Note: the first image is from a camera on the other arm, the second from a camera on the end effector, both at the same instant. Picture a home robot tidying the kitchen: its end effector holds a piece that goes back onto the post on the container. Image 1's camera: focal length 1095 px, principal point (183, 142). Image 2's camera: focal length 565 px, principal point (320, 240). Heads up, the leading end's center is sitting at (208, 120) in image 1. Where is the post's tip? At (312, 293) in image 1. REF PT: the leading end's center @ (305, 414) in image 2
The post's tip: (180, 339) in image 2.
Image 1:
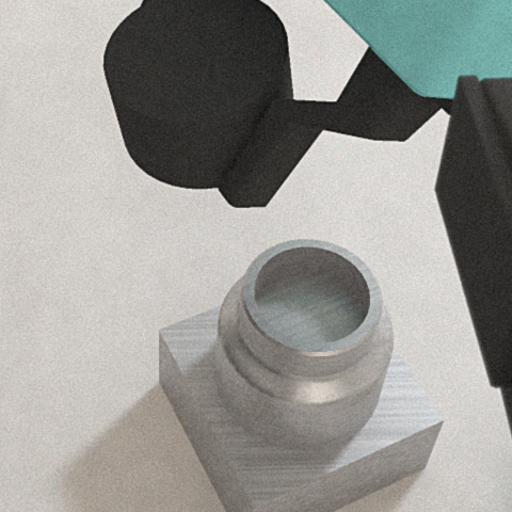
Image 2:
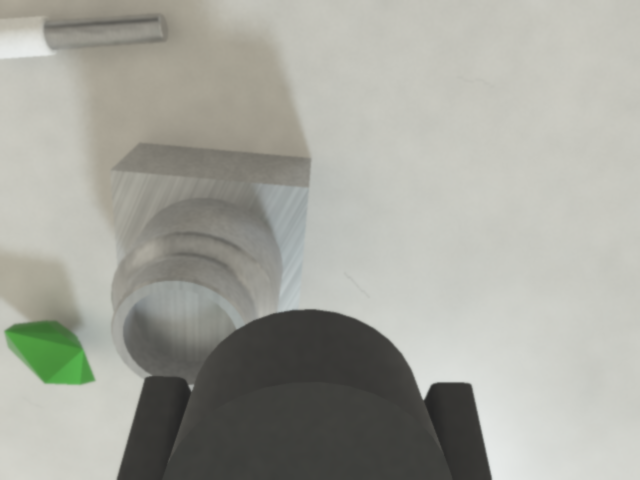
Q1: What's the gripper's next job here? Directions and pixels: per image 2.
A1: Tilt the piece's rear end 10° farther from the camera, pivoting on its leading end. Move the piece 28.9 mm left and 19.5 mm farther from the camera. Then push it straight on.
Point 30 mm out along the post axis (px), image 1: (325, 218)
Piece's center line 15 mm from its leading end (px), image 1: (200, 77)
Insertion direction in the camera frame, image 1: [-0.02, 0.67, 0.74]
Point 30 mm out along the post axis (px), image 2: (146, 427)
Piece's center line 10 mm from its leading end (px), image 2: (306, 449)
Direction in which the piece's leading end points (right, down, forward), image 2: [-0.04, -0.29, 0.96]
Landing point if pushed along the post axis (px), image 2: (311, 299)
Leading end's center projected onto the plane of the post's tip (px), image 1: (203, 222)
